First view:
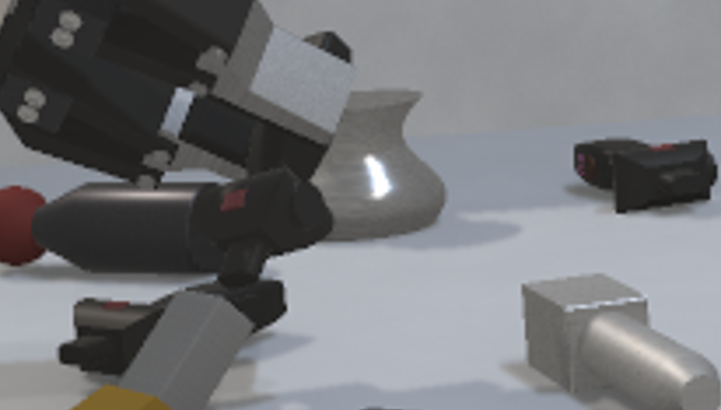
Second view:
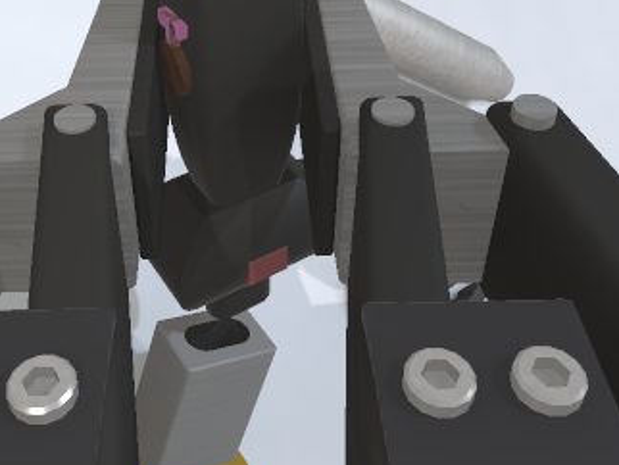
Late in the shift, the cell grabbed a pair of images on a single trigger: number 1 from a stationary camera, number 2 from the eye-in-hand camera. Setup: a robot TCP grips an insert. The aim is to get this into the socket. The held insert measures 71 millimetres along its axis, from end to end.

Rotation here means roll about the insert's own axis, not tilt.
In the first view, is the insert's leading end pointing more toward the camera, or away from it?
toward
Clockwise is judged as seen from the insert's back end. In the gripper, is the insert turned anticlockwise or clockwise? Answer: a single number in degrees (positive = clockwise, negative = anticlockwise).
-30
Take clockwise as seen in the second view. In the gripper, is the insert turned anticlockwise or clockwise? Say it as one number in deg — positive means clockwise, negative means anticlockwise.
-30
